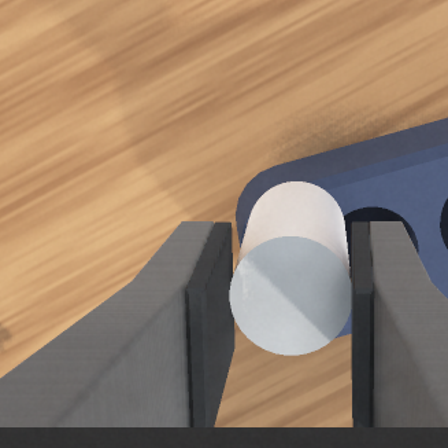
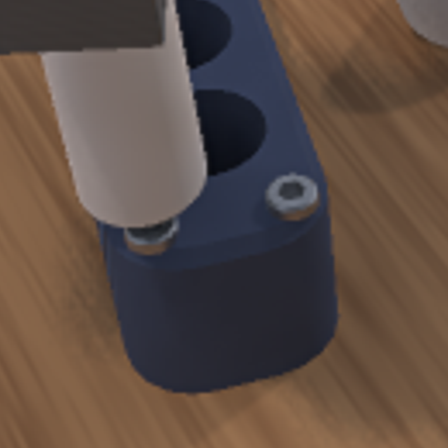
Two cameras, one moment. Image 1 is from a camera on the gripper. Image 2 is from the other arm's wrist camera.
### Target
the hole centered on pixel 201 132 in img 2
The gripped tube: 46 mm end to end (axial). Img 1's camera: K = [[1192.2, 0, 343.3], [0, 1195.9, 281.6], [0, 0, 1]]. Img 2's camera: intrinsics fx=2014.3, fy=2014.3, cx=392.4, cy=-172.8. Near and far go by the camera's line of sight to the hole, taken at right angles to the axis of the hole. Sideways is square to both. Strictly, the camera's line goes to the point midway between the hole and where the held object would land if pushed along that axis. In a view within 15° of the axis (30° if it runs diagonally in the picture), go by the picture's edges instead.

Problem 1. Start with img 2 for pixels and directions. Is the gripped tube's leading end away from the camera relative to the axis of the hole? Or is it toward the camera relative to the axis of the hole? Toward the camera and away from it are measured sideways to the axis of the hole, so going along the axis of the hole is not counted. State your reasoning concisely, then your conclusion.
Img 2: tip at (143, 181), hole at (201, 132)
Img 1: tip at (296, 228), hole at (370, 254)
Let g be the gap along the axis, d the offset away from img 2's camera, and s the offset to the right in img 2
s ≈ -8.3 mm
In img 2 it looks -4.9 mm out along the axis: 0.75 g + 0.66 d + 0.01 s = -4.9
In img 1 it looks -8.6 mm across the axis (right is positive): 0.94 d - 0.35 s = -8.6
Solving: g = 4.3 mm, d = -12.2 mm
Answer: Toward

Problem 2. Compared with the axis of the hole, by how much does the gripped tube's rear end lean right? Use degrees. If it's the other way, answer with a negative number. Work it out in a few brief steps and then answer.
Tip at (143, 181)
20 mm back along its center line: (117, 71)
If it were straight, that would be at (124, 59)
The difference has a component of 8.1 px left
At about 8.41 px/mm, that's 8.1 / 8.41 = 1.0 mm
Its rear end leans asin(1.0 / 20) = 3° that way, so its tip points right
Answer: -3

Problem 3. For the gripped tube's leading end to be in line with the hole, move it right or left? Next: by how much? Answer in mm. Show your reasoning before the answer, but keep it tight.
Tip at (143, 181), hole at (201, 132)
Gap along the axis ≈ 4.5 mm
Pushed straight in, it lands at (147, 207)
Its miss has a component of 64.6 px left
Scale that way ≈ 7.75 px/mm
Offset = 64.6 / 7.75 = 8.3 mm
Answer: Right, 8.3 mm

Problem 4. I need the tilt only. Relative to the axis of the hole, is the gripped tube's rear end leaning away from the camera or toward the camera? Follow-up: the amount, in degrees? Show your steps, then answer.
If it were straight, the gripped tube would be seen about 47° from end-on
It's seen about 42° from end-on
Its rear end leans 47 - 42 = 5° toward the camera, so its tip points away from the camera
Answer: Toward, 5°
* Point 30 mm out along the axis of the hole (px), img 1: (399, 303)
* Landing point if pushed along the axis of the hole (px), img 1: (294, 222)

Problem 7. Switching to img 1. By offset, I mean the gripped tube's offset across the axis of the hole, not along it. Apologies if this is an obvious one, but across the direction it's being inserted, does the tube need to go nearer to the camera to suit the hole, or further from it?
further
